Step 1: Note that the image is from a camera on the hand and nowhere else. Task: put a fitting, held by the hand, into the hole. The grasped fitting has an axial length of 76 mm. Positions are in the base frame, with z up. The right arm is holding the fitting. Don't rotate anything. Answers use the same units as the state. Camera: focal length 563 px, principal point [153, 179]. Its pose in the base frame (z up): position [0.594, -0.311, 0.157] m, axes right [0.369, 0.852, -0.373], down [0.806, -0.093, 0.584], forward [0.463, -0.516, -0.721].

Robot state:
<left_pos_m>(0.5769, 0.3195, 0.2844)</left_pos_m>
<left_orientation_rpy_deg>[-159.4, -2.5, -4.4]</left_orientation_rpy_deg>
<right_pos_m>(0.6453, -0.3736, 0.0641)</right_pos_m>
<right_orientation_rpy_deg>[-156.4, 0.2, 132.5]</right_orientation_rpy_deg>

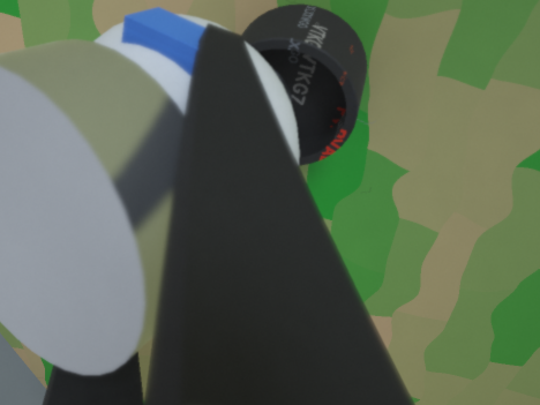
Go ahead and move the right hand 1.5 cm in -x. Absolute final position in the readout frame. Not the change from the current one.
(0.6303, -0.3736, 0.0641)
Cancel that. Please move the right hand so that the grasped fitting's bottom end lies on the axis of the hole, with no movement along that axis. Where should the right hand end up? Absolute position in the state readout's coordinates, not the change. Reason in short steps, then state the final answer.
Now at (0.6453, -0.3736, 0.0641)
Move by (0.0046, 0.0066, 0.0000)
x: 0.6453 + 0.0046 = 0.6499
y: -0.3736 + 0.0066 = -0.3670
z: 0.0641 + 0.0000 = 0.0641
=> (0.6499, -0.3670, 0.0641)
